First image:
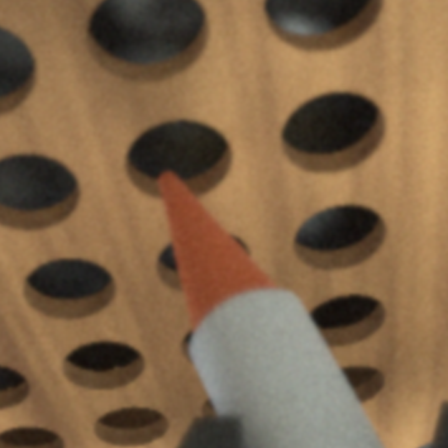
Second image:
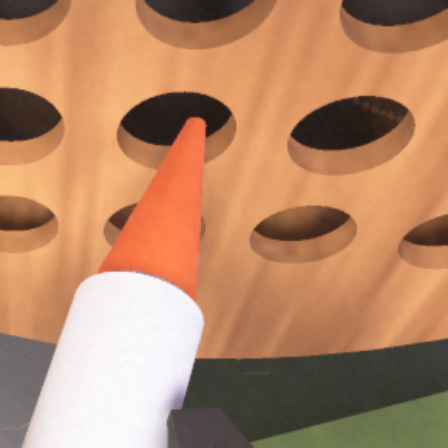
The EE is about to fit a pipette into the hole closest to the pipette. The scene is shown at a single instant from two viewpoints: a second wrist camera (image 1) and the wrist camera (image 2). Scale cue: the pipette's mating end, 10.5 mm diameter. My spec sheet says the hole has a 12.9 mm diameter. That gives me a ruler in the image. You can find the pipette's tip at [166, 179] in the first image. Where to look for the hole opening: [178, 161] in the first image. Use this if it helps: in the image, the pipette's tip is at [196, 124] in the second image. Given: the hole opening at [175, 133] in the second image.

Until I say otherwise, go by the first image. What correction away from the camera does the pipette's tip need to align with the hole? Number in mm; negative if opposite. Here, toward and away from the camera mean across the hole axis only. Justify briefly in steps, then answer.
The first image: tip at [166, 179], hole at [178, 161]
The second image: tip at [196, 124], hole at [175, 133]
Let g be the gap along the axis, d the offset away from the first image's camera, and s the offset to the right in the first image
s ≈ -1.7 mm
In the first image it looks 1.9 mm out along the axis: 0.66 g + 0.75 d + 0.01 s = 1.9
In the second image it looks -0.7 mm out along the axis: 0.76 g - 0.63 d - 0.16 s = -0.7
Solving: g = 0.5 mm, d = 2.1 mm
Answer: -2.1
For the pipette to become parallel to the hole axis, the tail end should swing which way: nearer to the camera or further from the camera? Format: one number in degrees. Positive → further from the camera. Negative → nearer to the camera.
-1
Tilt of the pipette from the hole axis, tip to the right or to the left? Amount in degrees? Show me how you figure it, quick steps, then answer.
Tip at [166, 179]
30 mm back along its center line: [267, 369]
If it were straight, that would be at [191, 386]
The difference has a component of 77.6 px to the right
At about 10.14 px/mm, that's 77.6 / 10.14 = 7.7 mm
Its tail end leans asin(7.7 / 30) = 15° that way, so its tip points to the left
Answer: Left, 15°
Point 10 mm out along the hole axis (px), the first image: [186, 221]
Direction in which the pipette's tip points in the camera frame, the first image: [-0.39, -0.76, 0.52]
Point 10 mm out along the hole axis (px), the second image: [177, 207]
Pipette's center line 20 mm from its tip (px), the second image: [150, 271]
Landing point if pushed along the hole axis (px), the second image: [195, 121]
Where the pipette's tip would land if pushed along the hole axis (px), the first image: [166, 176]
